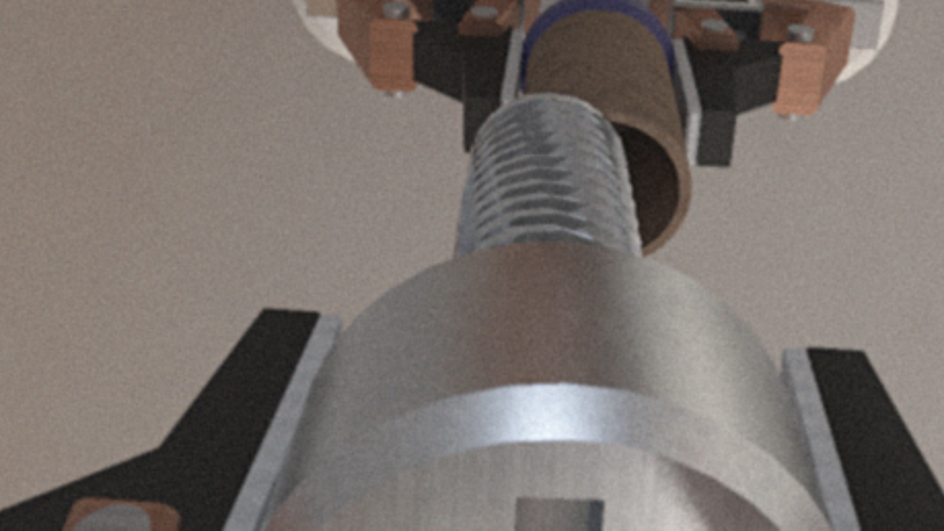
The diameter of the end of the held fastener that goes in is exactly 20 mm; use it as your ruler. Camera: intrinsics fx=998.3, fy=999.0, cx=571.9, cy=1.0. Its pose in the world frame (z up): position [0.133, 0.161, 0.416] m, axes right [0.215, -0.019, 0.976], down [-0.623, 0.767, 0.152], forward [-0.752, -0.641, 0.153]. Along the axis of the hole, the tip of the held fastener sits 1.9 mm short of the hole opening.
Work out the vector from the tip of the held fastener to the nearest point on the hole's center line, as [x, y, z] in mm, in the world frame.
[-3.0, 2.7, 8.0]

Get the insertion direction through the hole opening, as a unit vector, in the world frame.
[-0.51, -0.86, 0.10]

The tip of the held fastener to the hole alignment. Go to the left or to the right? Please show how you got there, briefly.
Tip at [546, 161], hole at [602, 191]
Gap along the axis ≈ 1.9 mm
Pushed straight in, it lands at [547, 154]
Its miss has a component of 55.0 px to the left
Scale that way ≈ 7.69 px/mm
Offset = 55.0 / 7.69 = 7.2 mm
Answer: right

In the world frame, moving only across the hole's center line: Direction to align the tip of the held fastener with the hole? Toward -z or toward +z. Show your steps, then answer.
Move to the right ≈ 7.2 mm, along [0.21, -0.01, 0.98]
Move away from the viewer ≈ 5.4 mm, along [-0.84, 0.52, 0.18]
z: 7.2 × 0.98 + 5.4 × 0.18 = 8.0 mm
Answer: +z

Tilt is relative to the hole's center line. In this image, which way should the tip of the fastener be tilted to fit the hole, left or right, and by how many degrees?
Right, 2 degrees

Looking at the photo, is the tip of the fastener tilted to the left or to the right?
To the left.

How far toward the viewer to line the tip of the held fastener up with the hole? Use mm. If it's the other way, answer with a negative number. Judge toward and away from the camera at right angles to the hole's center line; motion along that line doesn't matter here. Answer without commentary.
-5.4

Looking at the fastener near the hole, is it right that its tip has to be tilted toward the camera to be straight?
Yes

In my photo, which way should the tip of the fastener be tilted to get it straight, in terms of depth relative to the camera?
Toward the camera
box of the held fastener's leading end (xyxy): [476, 95, 617, 224]
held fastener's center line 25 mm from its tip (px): [547, 266]
